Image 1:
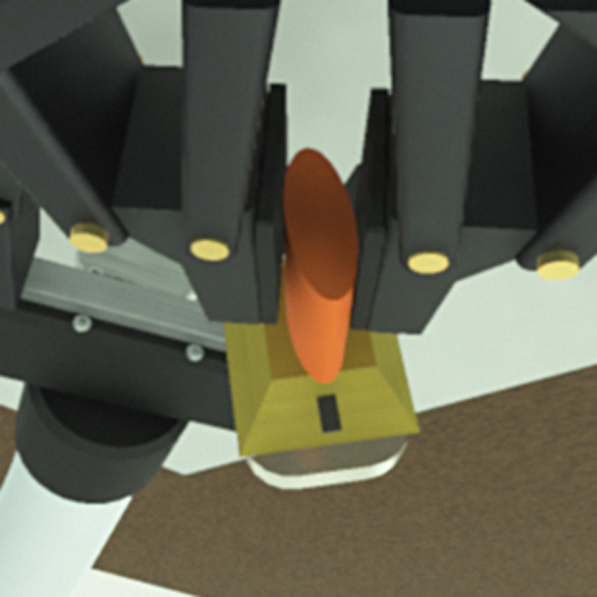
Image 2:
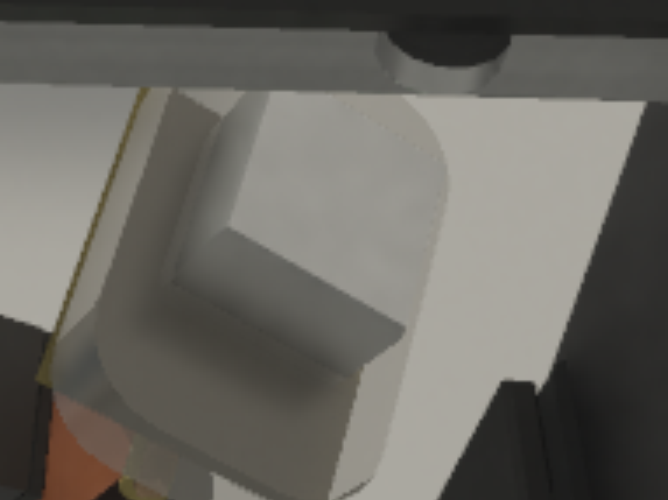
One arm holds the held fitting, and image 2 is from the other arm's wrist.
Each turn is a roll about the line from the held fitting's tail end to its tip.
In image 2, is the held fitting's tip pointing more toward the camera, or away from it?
Toward

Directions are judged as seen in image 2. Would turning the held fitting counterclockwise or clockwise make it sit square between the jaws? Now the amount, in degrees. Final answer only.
Counterclockwise, 12°

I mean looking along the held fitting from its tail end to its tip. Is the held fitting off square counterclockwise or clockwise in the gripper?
Counterclockwise
